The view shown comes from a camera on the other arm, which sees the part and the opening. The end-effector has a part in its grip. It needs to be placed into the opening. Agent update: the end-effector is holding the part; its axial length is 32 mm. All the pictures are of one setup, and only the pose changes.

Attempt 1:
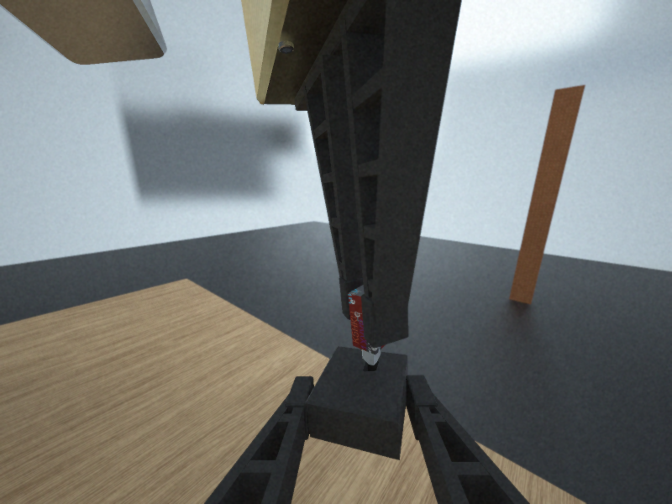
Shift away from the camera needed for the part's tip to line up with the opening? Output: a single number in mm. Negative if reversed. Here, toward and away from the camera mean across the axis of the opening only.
-1
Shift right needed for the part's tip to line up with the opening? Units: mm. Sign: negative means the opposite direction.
-1
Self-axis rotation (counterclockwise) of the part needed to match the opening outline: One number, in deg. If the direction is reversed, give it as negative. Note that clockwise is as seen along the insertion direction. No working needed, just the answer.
21
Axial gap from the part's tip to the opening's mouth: 0 mm

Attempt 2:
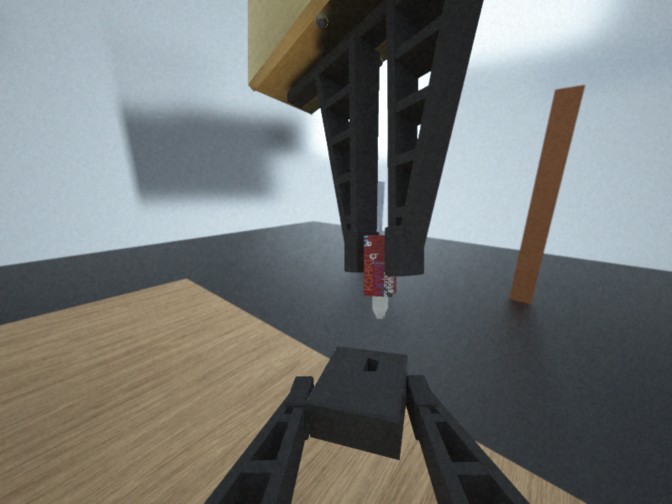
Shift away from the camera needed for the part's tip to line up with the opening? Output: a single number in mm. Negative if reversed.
-2
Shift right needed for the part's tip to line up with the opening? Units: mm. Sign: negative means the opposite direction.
-5
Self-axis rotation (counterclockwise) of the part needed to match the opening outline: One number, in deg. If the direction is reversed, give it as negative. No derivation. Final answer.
0
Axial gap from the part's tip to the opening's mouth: 20 mm

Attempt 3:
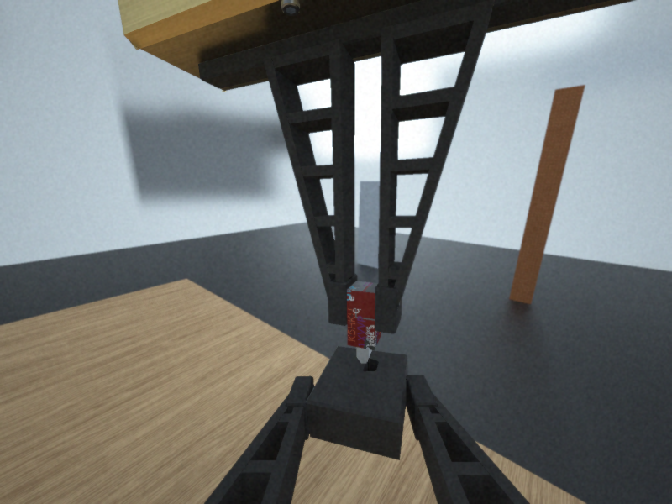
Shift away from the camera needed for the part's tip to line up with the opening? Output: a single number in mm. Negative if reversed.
-1
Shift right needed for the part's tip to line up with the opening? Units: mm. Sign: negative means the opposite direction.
3
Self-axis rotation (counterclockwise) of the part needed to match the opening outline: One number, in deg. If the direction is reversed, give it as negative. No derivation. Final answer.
2
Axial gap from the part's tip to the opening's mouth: 2 mm

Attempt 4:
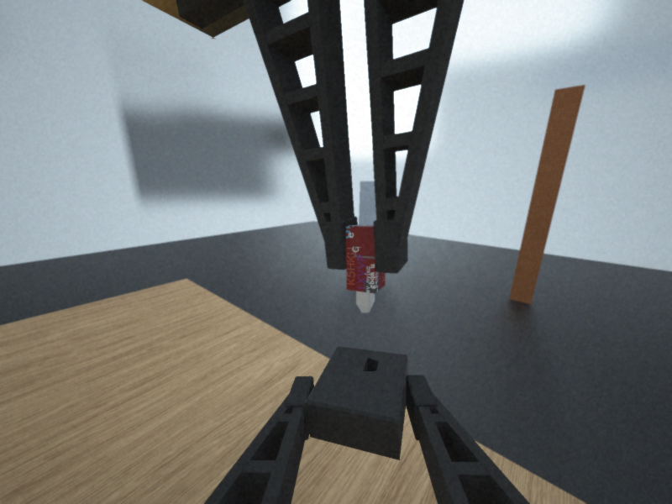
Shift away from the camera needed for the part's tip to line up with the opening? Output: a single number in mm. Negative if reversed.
2
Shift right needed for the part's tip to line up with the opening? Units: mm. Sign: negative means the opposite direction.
1
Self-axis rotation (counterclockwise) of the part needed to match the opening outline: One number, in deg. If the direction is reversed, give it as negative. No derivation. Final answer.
8
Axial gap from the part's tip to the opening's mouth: 25 mm

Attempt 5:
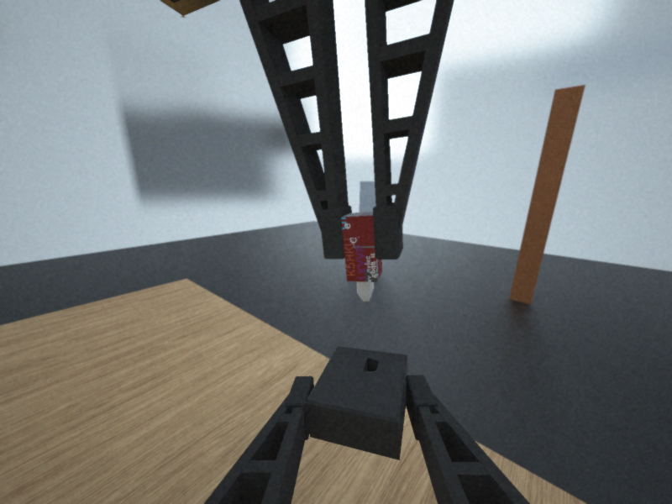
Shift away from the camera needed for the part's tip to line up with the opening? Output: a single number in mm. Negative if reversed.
0
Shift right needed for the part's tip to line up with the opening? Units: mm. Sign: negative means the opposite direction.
0
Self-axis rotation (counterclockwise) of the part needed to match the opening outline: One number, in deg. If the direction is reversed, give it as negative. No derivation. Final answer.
0
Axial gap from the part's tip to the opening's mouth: 29 mm
